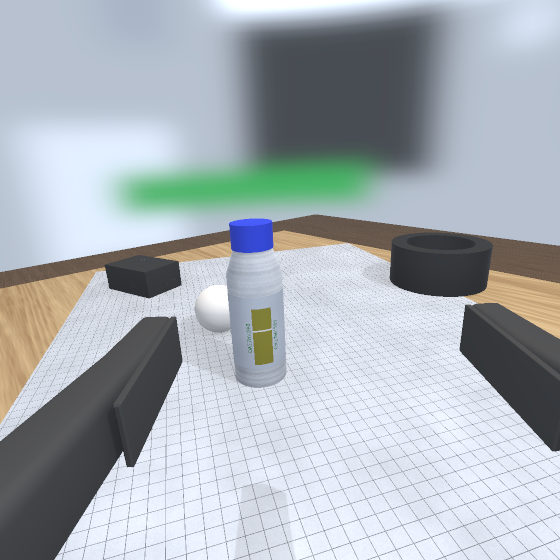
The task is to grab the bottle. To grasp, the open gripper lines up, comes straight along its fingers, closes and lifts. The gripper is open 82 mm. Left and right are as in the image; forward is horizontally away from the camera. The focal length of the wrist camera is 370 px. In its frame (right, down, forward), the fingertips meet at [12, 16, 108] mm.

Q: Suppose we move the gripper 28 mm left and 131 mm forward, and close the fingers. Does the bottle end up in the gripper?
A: No.

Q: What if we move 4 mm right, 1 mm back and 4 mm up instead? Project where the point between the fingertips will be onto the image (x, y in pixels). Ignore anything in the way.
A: [334, 323]

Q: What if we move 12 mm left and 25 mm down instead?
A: [282, 407]
